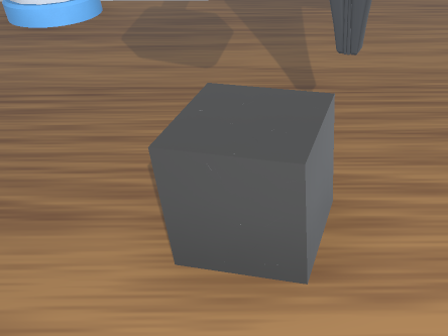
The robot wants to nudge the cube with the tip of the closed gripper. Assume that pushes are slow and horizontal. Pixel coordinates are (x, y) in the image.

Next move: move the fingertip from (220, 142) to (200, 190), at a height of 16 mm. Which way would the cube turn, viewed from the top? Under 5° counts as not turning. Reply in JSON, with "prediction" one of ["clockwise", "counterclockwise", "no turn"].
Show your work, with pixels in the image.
In the image, it goes mostly down.
The center of mass is at (255, 178). Projected to the push's height, it's at (257, 204).
The push's line passes left of the center of mass.
Pushing down, left of the center of mass, turns it counterclockwise.
Answer: {"prediction": "counterclockwise"}
